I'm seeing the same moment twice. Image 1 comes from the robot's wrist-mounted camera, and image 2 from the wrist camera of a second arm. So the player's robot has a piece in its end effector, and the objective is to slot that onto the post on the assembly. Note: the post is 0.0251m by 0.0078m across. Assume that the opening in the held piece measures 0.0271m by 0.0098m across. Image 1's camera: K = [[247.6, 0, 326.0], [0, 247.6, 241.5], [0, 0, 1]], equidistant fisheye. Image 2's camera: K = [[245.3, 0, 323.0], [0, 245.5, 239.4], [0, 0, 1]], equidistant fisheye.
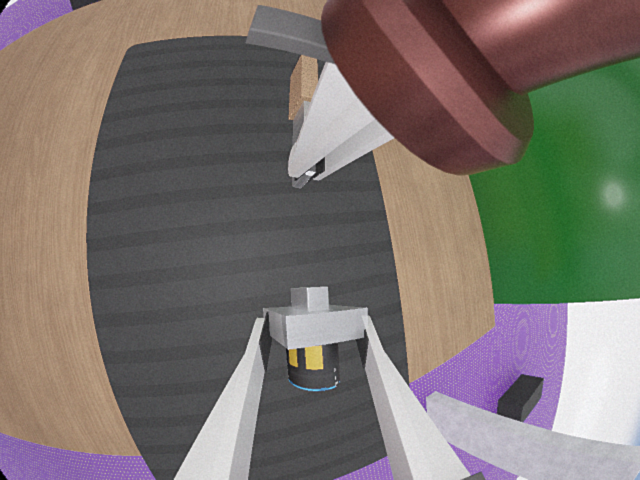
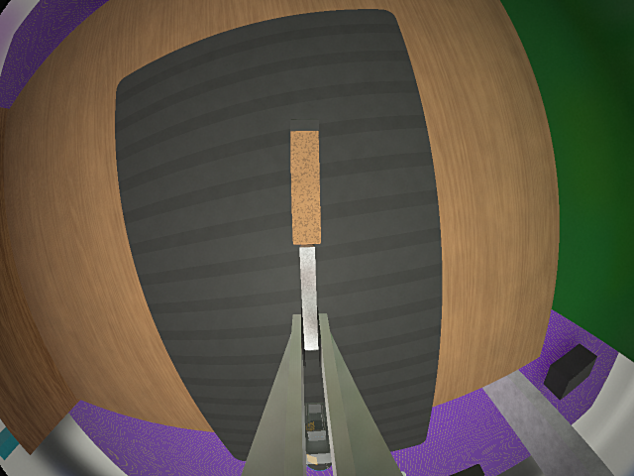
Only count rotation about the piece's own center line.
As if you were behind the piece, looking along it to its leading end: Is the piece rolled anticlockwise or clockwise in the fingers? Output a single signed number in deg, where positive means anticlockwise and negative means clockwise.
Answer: -22
